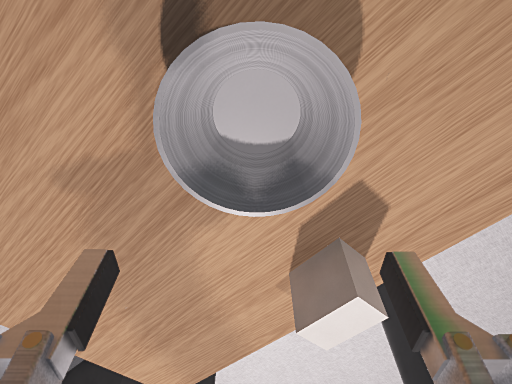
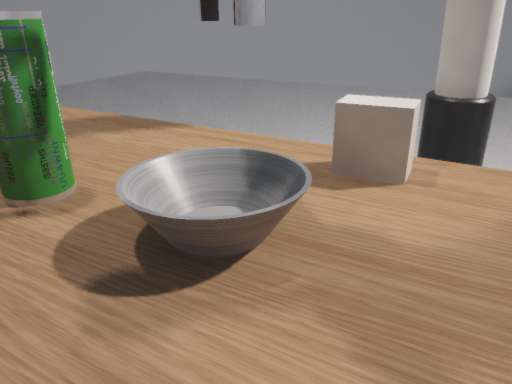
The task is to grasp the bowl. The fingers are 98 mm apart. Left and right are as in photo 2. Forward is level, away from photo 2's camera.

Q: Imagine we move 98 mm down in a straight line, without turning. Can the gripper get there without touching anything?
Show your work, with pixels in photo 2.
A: Path of the gripper's tip: (225, 22) to (232, 190)
Height above the table: 126 mm to 28 mm
After 89 mm, a finger hits the bowl at (261, 210).
Answer: No
